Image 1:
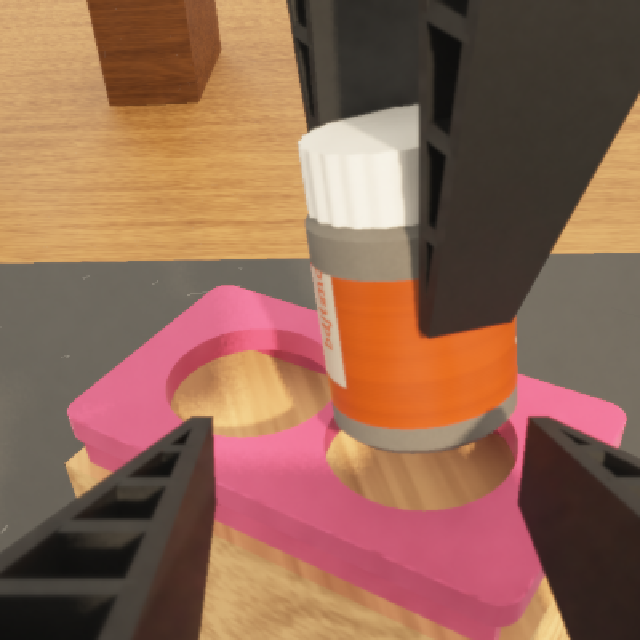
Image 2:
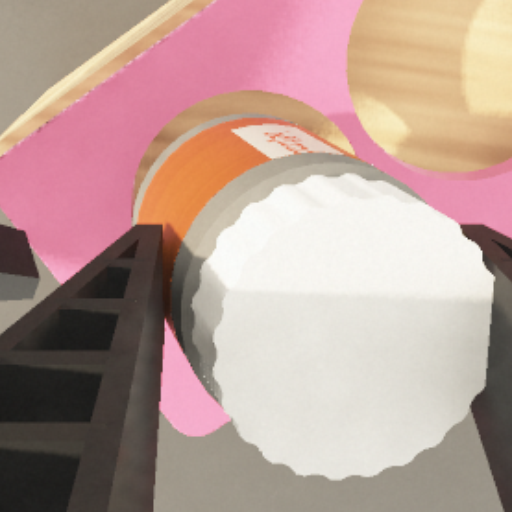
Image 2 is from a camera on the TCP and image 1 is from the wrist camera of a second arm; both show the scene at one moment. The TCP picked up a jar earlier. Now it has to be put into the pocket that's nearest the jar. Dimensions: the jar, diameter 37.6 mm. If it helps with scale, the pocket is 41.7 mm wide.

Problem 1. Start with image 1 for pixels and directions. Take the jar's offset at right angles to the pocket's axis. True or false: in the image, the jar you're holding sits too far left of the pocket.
False
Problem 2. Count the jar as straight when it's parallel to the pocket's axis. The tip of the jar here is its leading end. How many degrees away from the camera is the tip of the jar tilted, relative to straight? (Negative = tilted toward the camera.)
-11°
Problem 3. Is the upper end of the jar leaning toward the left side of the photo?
Yes
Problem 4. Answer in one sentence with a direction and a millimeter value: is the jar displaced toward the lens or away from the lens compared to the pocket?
It is displaced 1.5 mm toward the lens.
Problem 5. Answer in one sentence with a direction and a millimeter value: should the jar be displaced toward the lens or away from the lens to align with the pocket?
It should be displaced 1.5 mm away from the lens.
